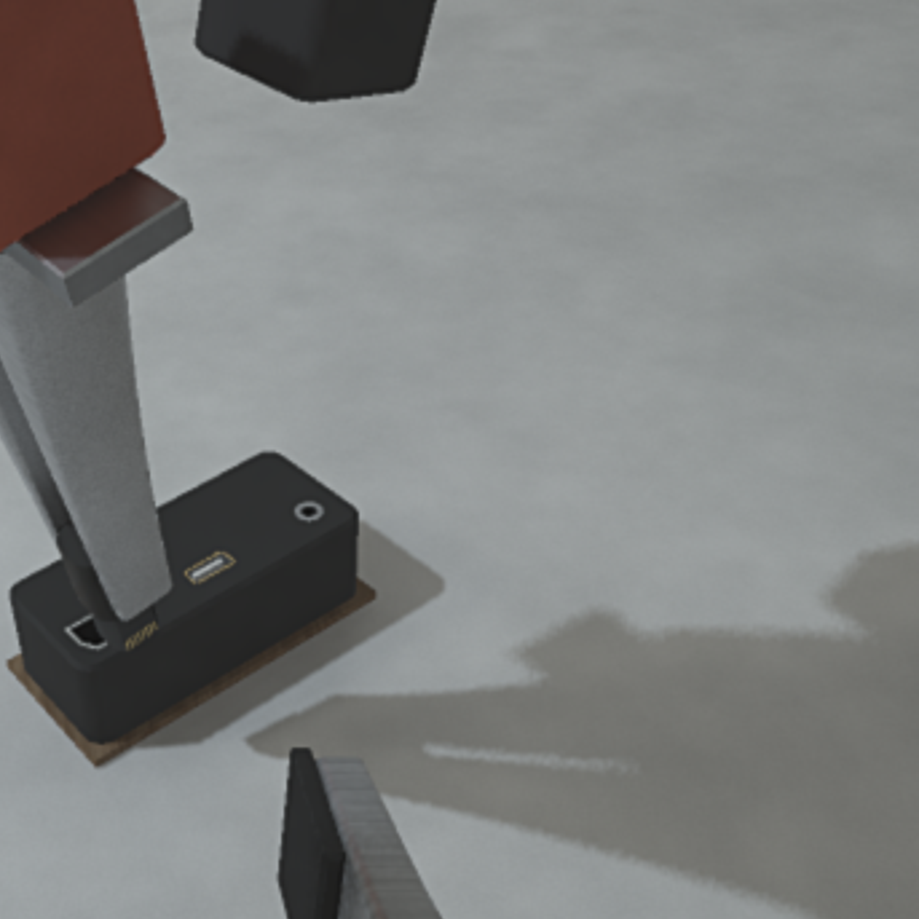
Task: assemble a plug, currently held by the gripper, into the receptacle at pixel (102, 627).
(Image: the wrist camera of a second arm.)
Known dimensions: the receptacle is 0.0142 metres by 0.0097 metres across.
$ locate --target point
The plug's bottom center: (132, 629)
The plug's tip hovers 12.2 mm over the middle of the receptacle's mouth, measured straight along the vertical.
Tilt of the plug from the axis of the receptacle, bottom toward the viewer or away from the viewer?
away
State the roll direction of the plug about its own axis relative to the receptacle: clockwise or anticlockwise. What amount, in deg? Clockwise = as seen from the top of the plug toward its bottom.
clockwise, 1.1°
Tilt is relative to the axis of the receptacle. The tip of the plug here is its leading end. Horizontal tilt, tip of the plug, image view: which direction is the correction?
Left
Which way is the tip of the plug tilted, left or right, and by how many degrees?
Right, 8.1 degrees
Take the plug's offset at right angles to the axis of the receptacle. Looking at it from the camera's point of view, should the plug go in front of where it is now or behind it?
behind
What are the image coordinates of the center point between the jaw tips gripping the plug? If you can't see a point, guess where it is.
(116, 573)
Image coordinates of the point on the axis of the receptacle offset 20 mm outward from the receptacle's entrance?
(94, 570)
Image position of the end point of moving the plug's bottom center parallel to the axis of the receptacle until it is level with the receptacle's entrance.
(136, 663)
